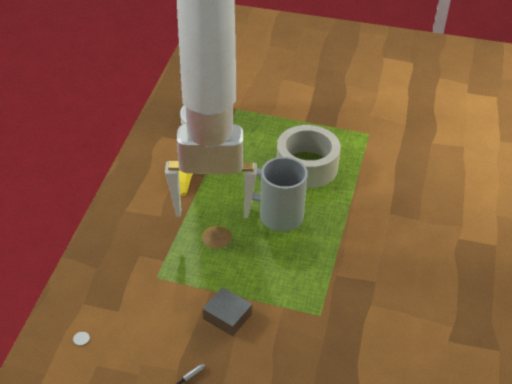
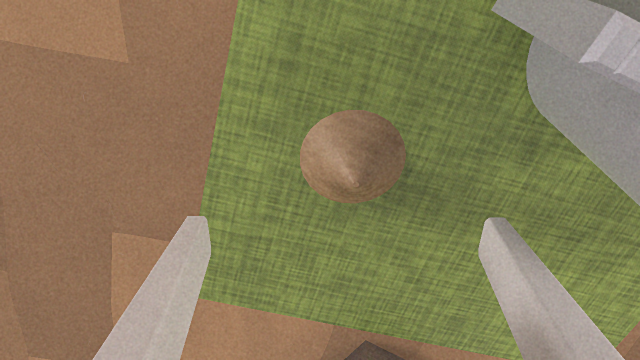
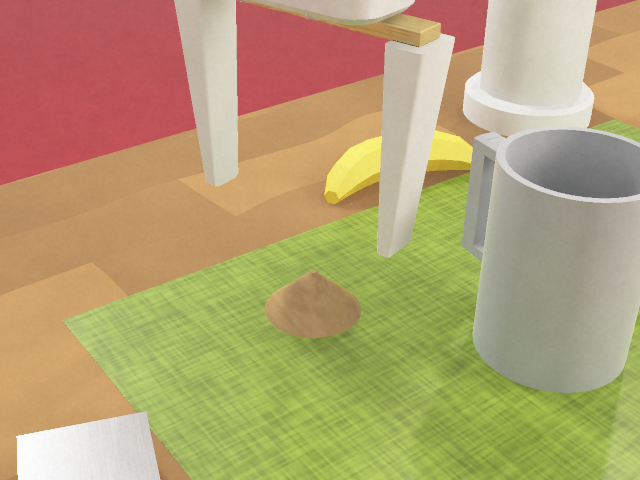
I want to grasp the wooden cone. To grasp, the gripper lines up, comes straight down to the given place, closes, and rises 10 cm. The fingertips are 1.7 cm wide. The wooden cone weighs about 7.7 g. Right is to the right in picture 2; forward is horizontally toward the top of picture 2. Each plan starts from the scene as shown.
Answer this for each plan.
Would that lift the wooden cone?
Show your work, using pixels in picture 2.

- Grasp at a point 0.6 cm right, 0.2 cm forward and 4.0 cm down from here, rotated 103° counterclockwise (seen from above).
Open fingertips: (332, 62) and (374, 256)
Their height above the table: 1.2 cm
Way in: clear.
The fingers overlap it by 0.9 cm from their tips.
They meet a corner or a slope.
That's too steep for friction to hold.
Answer: No.

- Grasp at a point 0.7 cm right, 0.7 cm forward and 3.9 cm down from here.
Open fingertips: (242, 162) and (471, 163)
Their height above the table: 1.3 cm
Way in: clear.
The fingers overlap it by 0.8 cm from their tips.
They meet a corner or a slope.
That's too steep for friction to hold.
Answer: No.
